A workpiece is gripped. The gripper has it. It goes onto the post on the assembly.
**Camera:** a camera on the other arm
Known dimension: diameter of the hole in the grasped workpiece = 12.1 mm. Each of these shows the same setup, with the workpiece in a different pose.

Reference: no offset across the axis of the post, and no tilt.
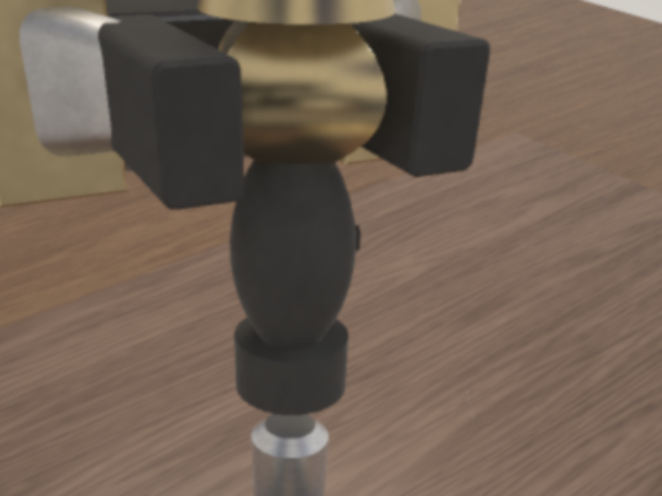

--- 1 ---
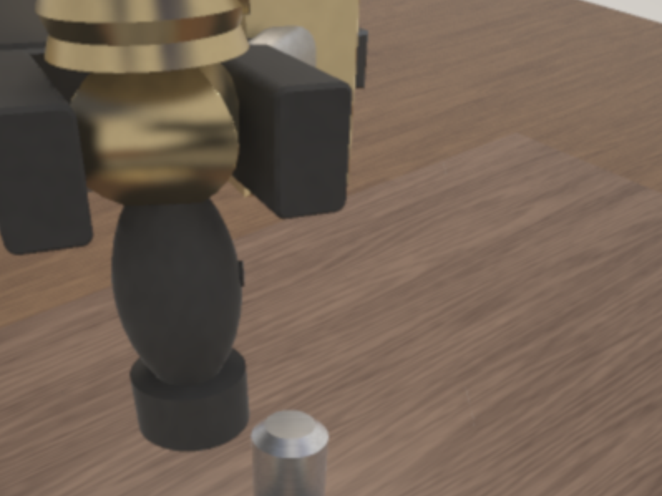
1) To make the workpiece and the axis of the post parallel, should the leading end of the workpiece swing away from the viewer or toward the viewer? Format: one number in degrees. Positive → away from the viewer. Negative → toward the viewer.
-1
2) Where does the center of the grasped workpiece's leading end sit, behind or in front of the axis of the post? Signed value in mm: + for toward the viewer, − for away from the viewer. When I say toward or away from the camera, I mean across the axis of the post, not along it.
+3.0
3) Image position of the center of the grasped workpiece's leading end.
[194, 419]

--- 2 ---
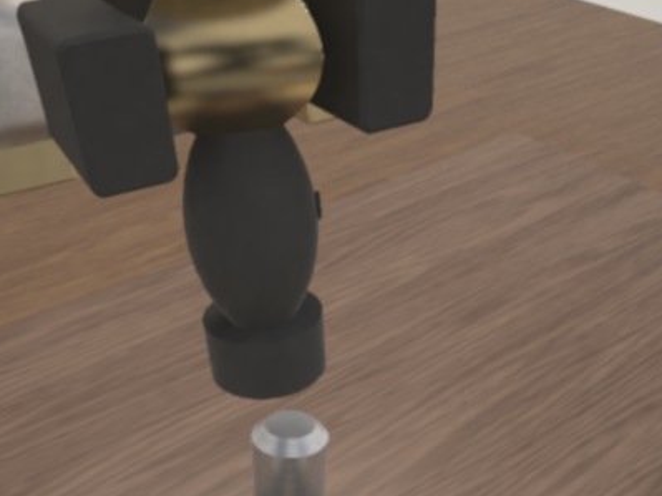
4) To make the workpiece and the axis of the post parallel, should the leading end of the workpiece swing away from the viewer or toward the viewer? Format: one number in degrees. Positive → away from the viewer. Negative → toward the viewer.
-3
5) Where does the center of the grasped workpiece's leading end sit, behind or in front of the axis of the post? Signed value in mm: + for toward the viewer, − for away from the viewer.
+2.8
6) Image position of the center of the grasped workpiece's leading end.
[269, 367]
